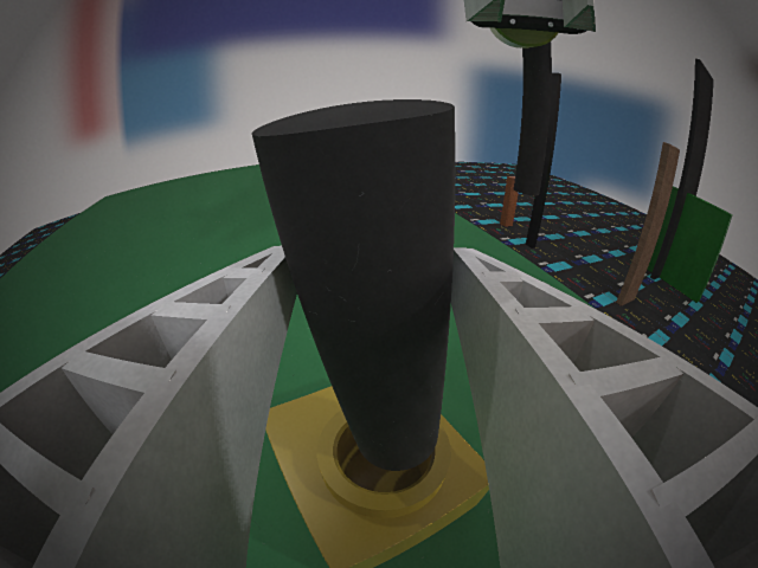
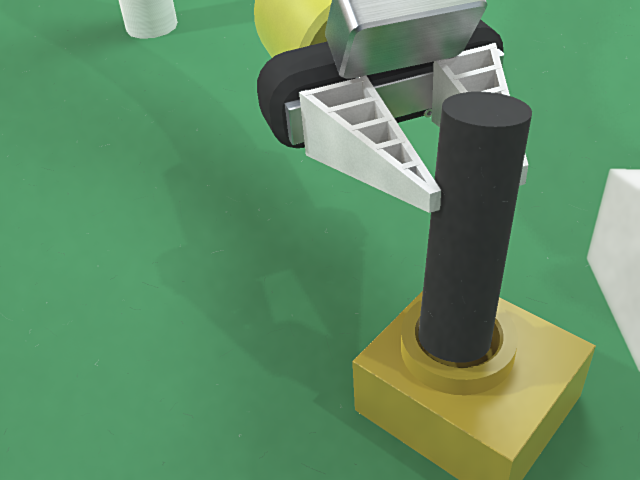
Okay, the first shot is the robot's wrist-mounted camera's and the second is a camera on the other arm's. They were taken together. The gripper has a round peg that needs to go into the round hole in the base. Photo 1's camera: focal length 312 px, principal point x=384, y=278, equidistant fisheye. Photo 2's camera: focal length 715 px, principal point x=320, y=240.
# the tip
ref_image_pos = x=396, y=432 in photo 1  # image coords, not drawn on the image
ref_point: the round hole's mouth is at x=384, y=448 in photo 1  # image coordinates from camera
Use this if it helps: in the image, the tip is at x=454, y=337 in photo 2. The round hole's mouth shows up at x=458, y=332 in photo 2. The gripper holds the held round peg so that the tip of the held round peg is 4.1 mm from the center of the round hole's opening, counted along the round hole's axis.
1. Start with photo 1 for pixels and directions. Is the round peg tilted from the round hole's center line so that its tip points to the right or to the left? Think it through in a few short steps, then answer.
Tip at x=396, y=432
50 mm back along its center line: x=385, y=353
If it were straight, that would be at x=405, y=336
The difference has a component of 19.3 px to the left
At about 3.81 px/mm, that's 19.3 / 3.81 = 5.1 mm
Its rear end leans asin(5.1 / 50) = 6° that way, so its tip points to the right
Answer: right
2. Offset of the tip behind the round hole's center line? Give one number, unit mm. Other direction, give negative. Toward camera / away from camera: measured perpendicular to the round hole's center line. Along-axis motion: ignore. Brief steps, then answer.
Photo 1: tip at x=396, y=432, round hole at x=384, y=448
Photo 2: tip at x=454, y=337, round hole at x=458, y=332
Let g be the gap along the axis, d the offset away from photo 1's camera, and s the offset to the right in photo 1
s ≈ 4.4 mm
In photo 1 it looks 6.3 mm out along the axis: 0.47 g + 0.88 d - 0.03 s = 6.3
In photo 2 it looks -2.3 mm out along the axis: 0.65 g - 0.68 d - 0.34 s = -2.3
Solving: g = 4.1 mm, d = 5.1 mm
Answer: 5.1
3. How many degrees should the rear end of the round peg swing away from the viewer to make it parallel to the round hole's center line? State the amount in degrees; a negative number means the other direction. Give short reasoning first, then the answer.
Tip at x=396, y=432
50 mm back along its center line: x=385, y=353
If it were straight, that would be at x=405, y=336
The difference has a component of 16.7 px toward the viewer
At about 2.56 px/mm, that's 16.7 / 2.56 = 6.5 mm
Its rear end leans asin(6.5 / 50) = 7° that way, so its tip points away from the viewer
Answer: 7
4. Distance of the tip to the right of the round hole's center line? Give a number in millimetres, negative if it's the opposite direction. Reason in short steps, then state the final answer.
Tip at x=396, y=432, round hole at x=384, y=448
Gap along the axis ≈ 4.1 mm
Pushed straight in, it lands at x=396, y=438
Its miss has a component of 11.6 px to the right
Scale that way ≈ 2.6 px/mm
Offset = 11.6 / 2.6 = 4.5 mm
Answer: 4.5
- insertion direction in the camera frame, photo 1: [-0.02, 0.86, 0.51]
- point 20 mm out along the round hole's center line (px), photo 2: x=461, y=302
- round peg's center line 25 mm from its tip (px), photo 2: x=460, y=292
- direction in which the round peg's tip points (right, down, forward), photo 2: [0.00, 0.83, 0.55]
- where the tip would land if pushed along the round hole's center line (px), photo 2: x=453, y=343
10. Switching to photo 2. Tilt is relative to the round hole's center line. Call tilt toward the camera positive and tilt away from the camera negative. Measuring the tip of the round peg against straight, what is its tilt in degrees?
+9°
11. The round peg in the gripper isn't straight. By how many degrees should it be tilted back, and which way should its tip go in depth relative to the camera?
9°, tip away from the camera
